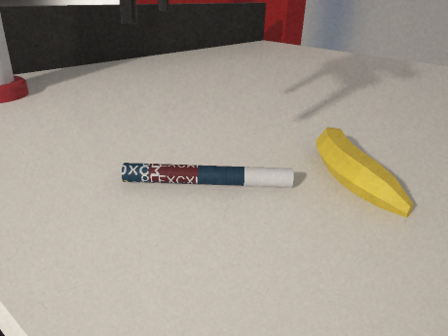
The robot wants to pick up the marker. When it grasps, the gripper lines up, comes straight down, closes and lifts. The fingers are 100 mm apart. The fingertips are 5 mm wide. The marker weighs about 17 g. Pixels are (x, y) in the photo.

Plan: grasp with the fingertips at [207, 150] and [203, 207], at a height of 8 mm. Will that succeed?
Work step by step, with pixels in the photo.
Way in: clear.
The fingers overlap it by 8 mm from their tips.
Width at the pads: 15 mm
Once gripped, the pads press on it about 5° from head-on.
Weight: about 17 g
Center of mass: [208, 175], 2 mm horizontally from the middle of where it's gripped
The pads can hold that.
Answer: Yes.
